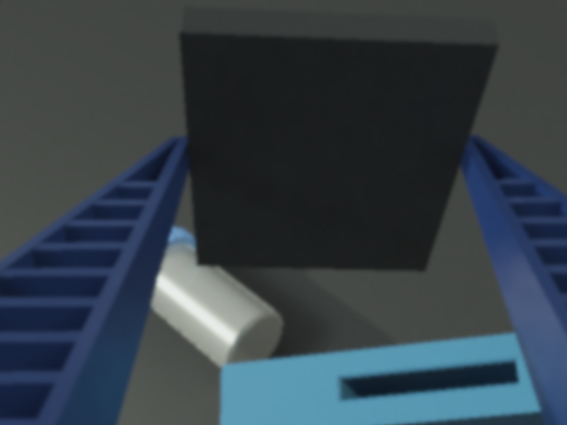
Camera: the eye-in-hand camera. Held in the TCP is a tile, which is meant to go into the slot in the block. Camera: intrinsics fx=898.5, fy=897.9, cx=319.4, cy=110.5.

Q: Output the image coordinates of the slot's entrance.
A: (427, 380)

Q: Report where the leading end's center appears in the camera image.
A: (311, 258)

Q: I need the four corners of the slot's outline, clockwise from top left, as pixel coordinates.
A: (339, 378), (516, 360), (519, 382), (340, 399)

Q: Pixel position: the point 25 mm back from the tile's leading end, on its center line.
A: (320, 189)

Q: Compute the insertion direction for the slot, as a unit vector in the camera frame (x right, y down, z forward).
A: [0.26, 0.49, 0.83]

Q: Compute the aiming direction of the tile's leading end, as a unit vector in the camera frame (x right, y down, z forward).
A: [-0.07, 0.63, 0.78]

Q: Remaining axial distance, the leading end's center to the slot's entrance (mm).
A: 69.6 mm

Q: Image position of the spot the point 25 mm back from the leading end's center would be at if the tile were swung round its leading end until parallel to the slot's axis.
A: (275, 209)

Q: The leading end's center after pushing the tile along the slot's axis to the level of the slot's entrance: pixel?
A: (380, 348)

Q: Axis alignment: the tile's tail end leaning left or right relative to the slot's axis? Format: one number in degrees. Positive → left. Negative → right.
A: -19

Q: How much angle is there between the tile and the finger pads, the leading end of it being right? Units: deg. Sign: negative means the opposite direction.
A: -4

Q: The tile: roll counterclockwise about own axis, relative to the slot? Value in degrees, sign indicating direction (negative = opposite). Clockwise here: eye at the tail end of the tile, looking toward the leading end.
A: 0

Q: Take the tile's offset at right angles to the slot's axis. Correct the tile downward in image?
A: Yes

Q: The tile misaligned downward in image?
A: No

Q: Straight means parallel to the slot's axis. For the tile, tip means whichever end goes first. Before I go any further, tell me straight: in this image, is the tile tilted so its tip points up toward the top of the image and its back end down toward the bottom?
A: No

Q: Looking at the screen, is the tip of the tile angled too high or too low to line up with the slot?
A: Too low

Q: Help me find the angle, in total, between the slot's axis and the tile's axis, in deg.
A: 21
